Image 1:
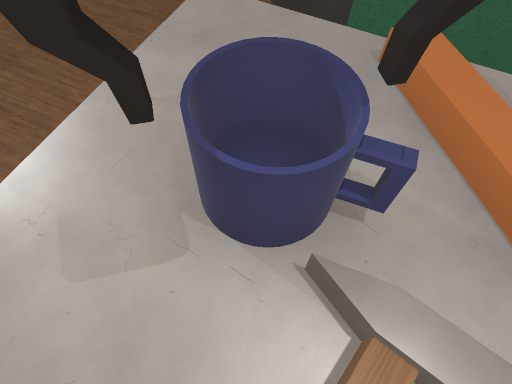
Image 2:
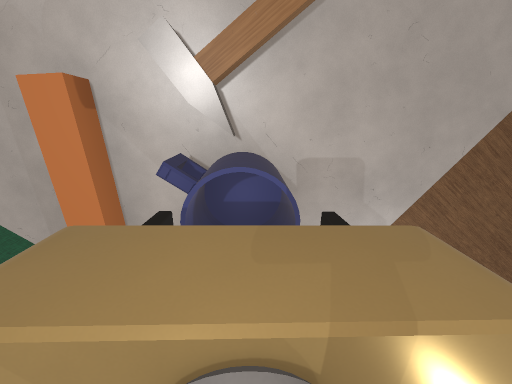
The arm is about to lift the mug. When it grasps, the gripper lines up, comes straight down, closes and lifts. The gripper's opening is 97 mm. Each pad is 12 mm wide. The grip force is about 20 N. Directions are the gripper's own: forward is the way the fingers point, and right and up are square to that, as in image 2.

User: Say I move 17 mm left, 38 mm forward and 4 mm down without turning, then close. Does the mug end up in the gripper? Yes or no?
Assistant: No
